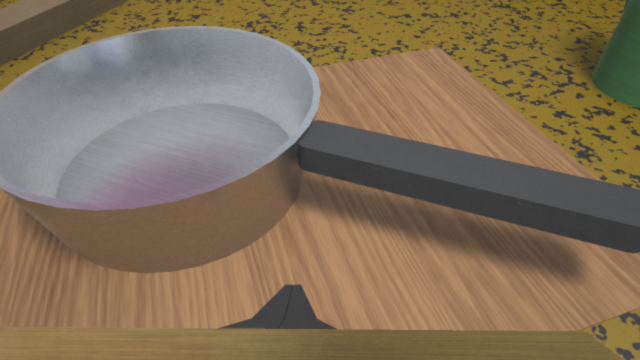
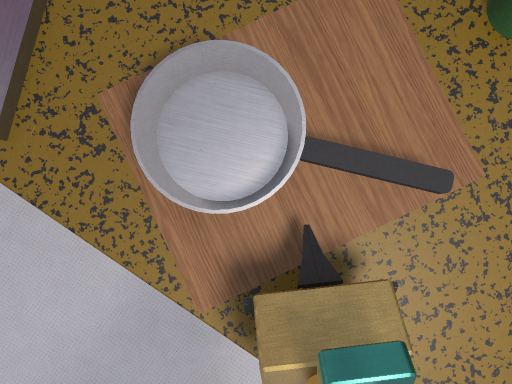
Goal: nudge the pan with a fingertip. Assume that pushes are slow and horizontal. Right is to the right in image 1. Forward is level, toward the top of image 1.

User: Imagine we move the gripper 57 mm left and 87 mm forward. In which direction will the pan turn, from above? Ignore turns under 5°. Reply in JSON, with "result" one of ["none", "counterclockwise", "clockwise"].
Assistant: {"result": "none"}

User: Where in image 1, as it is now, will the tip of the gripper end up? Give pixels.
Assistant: (190, 145)

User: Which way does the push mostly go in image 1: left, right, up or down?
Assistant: up

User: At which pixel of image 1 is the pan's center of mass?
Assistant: (190, 149)
